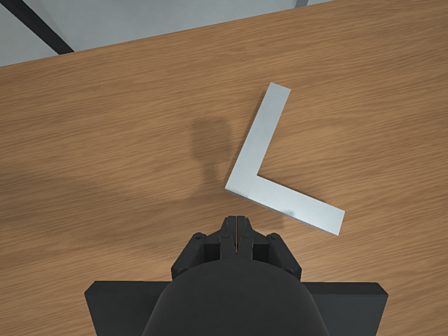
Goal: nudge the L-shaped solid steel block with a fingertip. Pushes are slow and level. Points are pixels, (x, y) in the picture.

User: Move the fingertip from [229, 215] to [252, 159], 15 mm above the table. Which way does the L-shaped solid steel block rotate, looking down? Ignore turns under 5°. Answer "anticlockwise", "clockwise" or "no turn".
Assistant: clockwise
